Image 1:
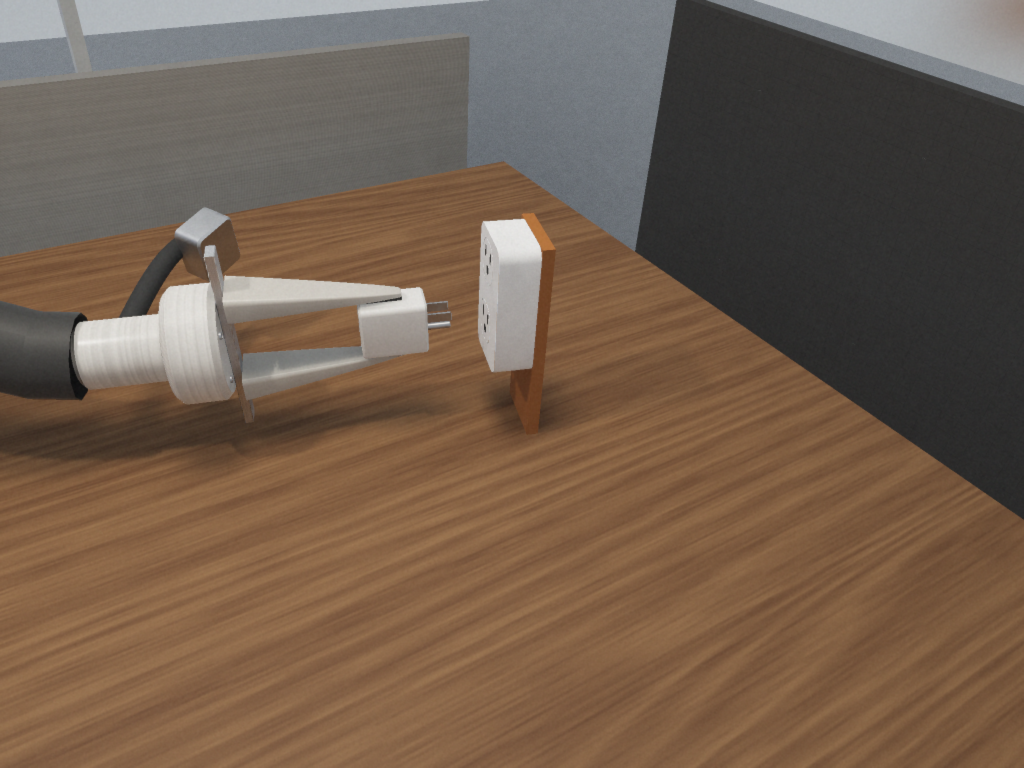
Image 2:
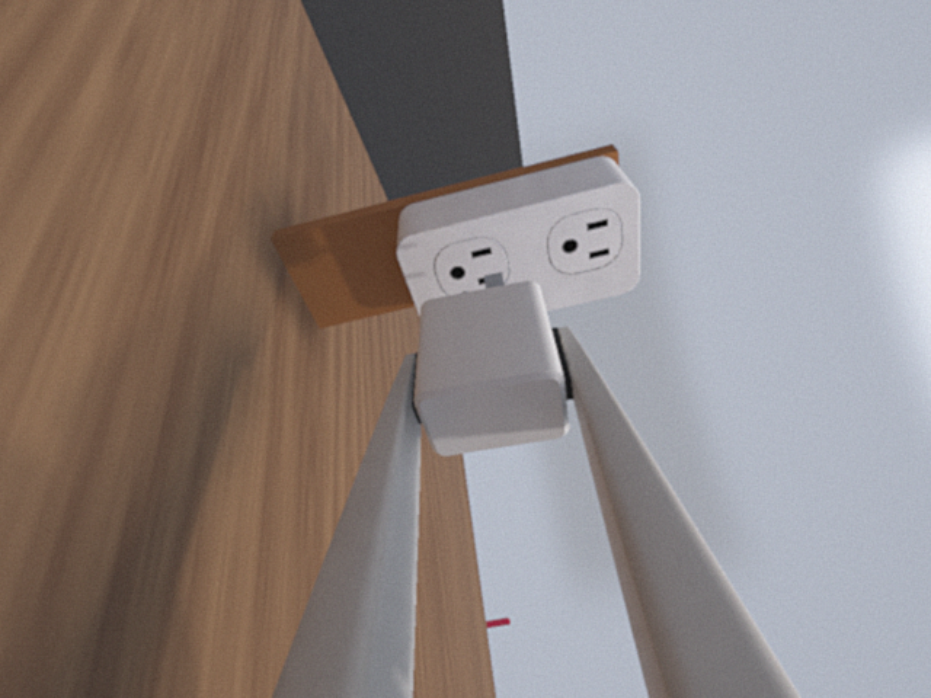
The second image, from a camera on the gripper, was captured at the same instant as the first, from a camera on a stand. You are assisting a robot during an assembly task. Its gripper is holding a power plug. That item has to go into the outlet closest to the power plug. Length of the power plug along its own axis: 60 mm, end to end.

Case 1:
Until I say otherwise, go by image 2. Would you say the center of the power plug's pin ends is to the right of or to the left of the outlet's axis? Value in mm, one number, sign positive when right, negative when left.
2.4

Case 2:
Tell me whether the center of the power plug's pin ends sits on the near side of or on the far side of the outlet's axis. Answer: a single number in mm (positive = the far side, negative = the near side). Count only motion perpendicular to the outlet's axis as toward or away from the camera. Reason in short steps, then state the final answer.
Image 2: tip at x=482, y=292, outlet at x=472, y=269
Image 1: tip at x=449, y=316, outlet at x=485, y=320
Let g be the gap along the axis, d the offset away from image 2's camera, and s the offset to the right in image 2
s ≈ 2.4 mm
In image 2 it looks 8.6 mm out along the axis: 0.53 g + 0.85 d - 0.01 s = 8.6
In image 1 it looks 23.5 mm out along the axis: 0.98 g - 0.16 d - 0.13 s = 23.5
Solving: g = 23.6 mm, d = -4.5 mm
=> -4.5

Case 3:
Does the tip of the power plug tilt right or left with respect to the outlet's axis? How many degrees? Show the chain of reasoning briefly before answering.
Tip at x=482, y=292
50 mm back along its center line: x=491, y=392
If it were straight, that would be at x=498, y=393
The difference has a component of 6.6 px left
At about 3.61 px/mm, that's 6.6 / 3.61 = 1.8 mm
Its tail end leans asin(1.8 / 50) = 2° that way, so its tip points right
=> 2 deg right

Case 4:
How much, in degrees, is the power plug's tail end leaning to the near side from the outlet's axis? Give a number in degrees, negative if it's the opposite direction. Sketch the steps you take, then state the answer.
Tip at x=482, y=292
50 mm back along its center line: x=491, y=392
If it were straight, that would be at x=498, y=393
The difference has a component of 2.4 px to the near side
At about 2.51 px/mm, that's 2.4 / 2.51 = 1.0 mm
Its tail end leans asin(1.0 / 50) = 1° that way, so its tip points to the far side
=> 1
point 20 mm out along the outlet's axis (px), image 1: x=456, y=323
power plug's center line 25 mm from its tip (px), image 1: x=412, y=320
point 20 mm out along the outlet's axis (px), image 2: x=476, y=298
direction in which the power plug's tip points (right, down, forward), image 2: [-0.03, -0.64, 0.77]
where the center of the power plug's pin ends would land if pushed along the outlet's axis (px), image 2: x=476, y=258
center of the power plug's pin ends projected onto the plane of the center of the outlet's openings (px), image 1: x=484, y=313
